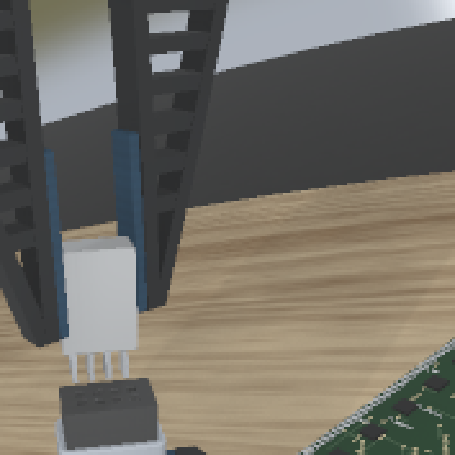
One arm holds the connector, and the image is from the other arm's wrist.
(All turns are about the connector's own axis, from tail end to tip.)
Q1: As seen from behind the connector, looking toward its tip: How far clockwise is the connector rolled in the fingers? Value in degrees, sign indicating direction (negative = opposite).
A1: 26
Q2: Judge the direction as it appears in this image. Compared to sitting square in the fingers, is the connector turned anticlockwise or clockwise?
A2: Clockwise
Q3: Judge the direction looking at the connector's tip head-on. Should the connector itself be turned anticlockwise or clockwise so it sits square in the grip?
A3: Clockwise
